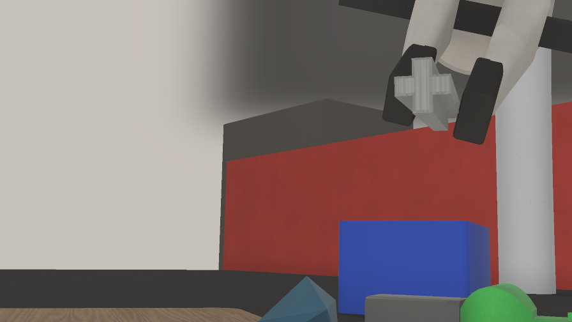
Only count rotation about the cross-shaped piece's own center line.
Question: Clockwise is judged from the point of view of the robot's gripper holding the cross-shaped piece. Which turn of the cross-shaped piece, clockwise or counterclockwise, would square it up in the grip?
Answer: counterclockwise
